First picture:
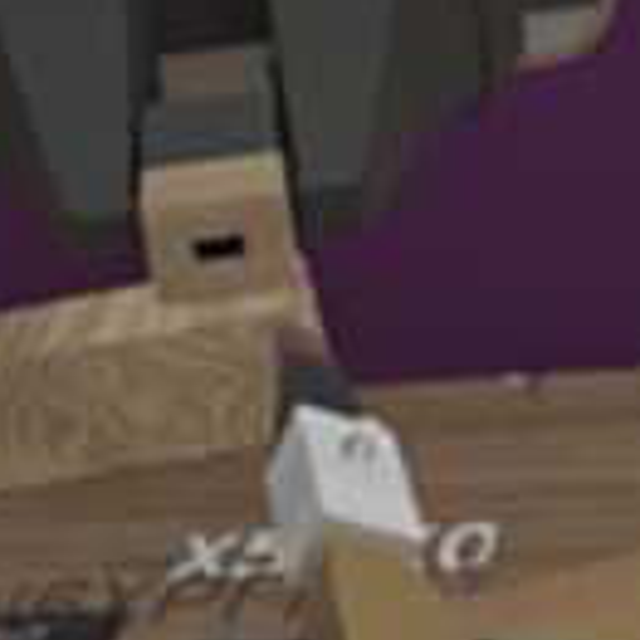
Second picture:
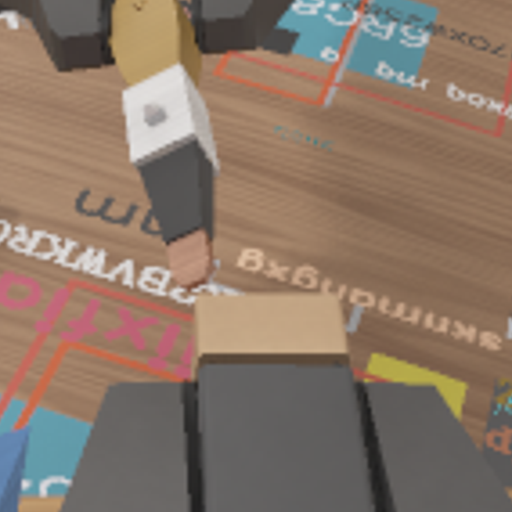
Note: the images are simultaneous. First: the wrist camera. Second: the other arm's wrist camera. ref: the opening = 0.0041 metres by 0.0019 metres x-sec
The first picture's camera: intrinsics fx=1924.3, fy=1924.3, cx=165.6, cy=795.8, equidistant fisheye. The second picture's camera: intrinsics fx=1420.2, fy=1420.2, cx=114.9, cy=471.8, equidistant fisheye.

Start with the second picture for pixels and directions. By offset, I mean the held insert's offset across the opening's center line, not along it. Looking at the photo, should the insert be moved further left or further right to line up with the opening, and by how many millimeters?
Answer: Further right, 5.2 mm
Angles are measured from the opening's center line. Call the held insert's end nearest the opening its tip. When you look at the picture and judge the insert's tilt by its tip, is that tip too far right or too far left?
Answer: The tip is too far right.
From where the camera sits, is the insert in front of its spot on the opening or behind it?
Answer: behind
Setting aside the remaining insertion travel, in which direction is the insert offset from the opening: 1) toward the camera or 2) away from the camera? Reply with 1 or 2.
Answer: 2
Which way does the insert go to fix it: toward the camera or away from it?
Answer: Toward the camera, 2.5 mm.
